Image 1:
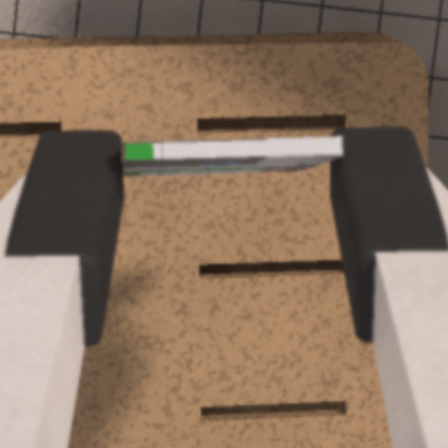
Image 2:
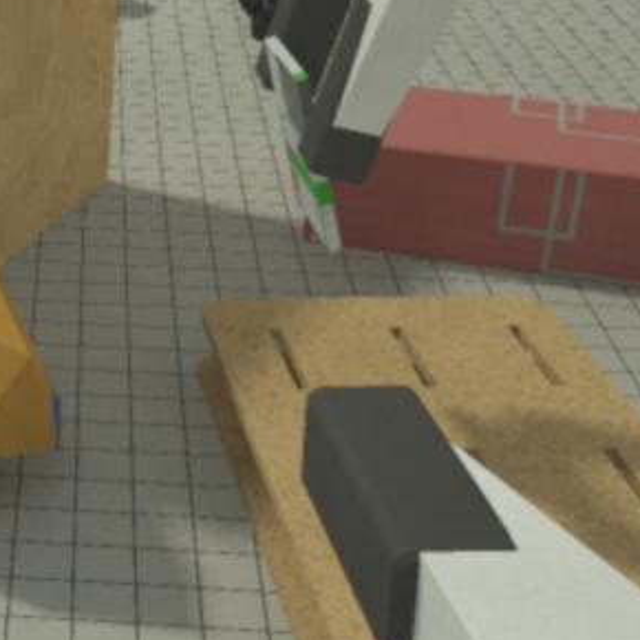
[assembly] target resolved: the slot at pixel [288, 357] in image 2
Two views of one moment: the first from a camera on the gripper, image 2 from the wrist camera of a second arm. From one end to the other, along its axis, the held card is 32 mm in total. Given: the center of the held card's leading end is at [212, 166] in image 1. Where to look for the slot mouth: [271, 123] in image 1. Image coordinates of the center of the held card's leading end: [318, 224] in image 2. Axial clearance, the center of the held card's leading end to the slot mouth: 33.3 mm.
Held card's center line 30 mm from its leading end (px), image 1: [232, 150]
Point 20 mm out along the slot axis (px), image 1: [286, 148]
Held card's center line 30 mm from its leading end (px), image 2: [287, 68]
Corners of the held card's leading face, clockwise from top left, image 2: [296, 200], [307, 197], [341, 249], [329, 252]
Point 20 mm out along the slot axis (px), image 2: [298, 264]
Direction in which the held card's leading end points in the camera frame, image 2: [0.26, 0.88, 0.39]
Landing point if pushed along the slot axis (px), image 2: [299, 387]
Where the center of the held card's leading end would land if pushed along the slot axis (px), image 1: [200, 121]
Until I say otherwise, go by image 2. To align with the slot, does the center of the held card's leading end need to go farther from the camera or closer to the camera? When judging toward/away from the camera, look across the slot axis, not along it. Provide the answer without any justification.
Farther
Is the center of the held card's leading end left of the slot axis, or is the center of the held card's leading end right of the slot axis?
Right
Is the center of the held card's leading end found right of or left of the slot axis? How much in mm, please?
Right, 3 mm
